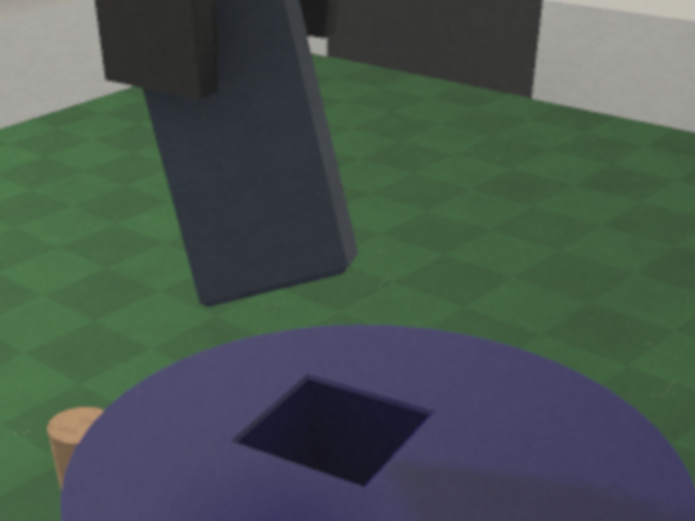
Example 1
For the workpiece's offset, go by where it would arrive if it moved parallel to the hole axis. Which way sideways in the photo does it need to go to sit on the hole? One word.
right
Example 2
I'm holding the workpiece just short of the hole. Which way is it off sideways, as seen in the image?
Left.
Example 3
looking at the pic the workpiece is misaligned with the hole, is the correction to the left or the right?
to the right
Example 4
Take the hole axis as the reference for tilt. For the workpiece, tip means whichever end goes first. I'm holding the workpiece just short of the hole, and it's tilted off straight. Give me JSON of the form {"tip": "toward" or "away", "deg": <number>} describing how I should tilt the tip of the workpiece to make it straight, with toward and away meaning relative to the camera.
{"tip": "away", "deg": 21}
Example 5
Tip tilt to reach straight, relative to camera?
21° away from the camera.
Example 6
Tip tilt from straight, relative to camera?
21° toward the camera.
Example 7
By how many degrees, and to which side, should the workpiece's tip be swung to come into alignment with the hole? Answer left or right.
14 degrees, left
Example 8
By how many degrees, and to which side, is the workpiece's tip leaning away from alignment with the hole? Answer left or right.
14 degrees, right
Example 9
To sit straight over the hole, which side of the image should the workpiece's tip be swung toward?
Left
